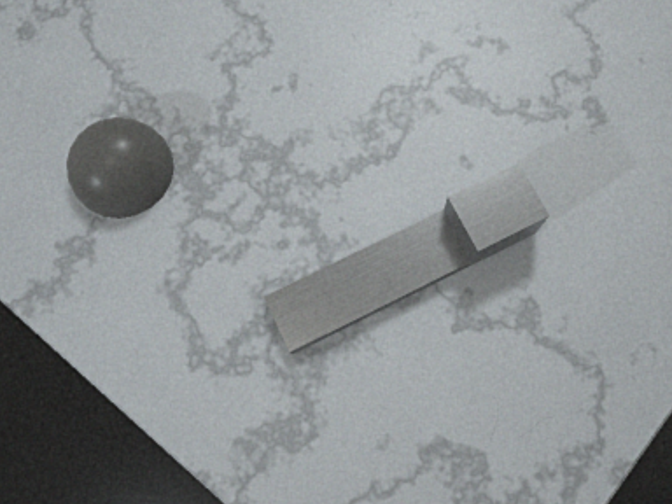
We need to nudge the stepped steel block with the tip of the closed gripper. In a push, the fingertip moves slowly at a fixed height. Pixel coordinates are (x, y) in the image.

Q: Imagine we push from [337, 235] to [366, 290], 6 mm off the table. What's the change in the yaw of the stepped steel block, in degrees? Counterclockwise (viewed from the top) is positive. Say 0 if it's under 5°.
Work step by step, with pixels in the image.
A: In the image, it goes mostly down.
The center of mass is at [435, 246].
The push's line passes left of the center of mass.
Pushing down, left of the center of mass, turns it counterclockwise.
Answer: 21
